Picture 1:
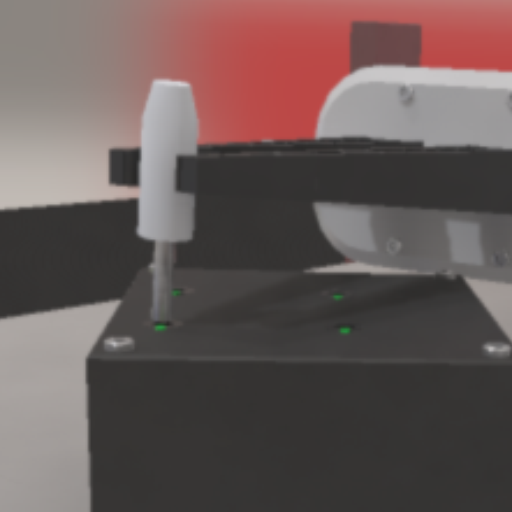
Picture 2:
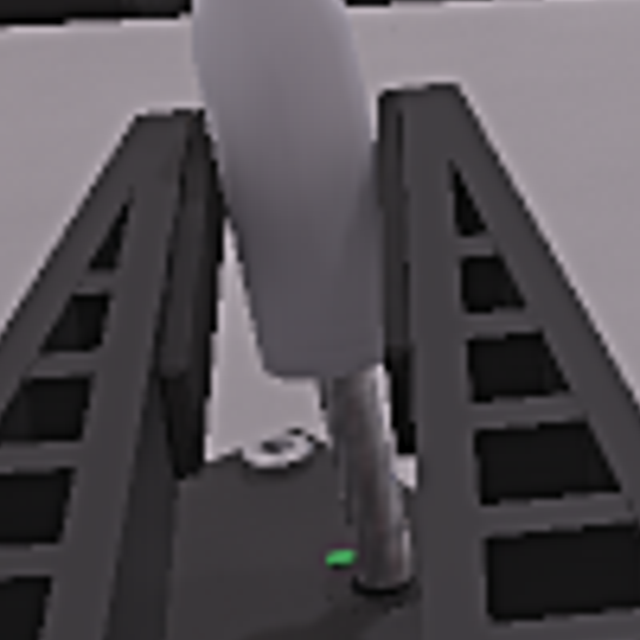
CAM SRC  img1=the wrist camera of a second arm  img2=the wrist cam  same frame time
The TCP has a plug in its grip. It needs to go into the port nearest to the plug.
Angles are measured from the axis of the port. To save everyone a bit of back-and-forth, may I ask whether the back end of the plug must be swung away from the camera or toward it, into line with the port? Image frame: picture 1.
Away
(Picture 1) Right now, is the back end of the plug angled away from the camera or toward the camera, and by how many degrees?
Toward the camera, 4 degrees
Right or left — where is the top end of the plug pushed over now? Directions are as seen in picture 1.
It is pushed over to the right.
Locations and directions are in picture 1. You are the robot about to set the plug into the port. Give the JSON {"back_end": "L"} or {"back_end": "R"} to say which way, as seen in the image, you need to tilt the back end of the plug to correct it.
{"back_end": "L"}
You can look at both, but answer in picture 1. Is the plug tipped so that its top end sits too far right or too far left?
right
